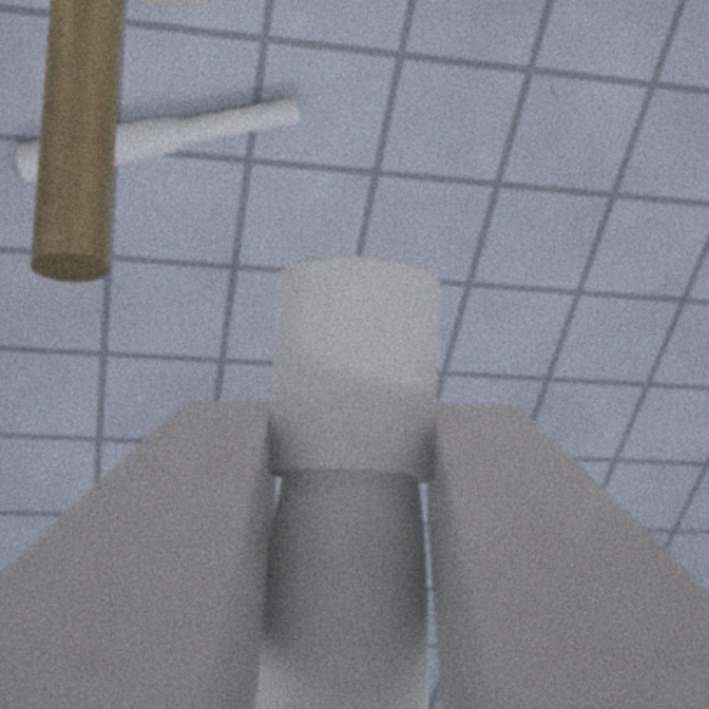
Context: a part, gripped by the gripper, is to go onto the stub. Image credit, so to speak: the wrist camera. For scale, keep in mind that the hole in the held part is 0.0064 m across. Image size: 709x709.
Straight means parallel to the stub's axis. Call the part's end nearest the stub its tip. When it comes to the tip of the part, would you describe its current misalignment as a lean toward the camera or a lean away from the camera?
Toward
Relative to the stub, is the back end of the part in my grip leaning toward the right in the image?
No
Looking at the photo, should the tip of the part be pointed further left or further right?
It should be pointed further left.
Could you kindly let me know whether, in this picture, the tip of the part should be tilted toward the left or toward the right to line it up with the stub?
The tip should be tilted toward the left.
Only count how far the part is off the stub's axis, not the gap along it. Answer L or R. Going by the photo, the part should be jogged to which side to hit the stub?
L
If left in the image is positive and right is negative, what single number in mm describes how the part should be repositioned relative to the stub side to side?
+22.5 mm
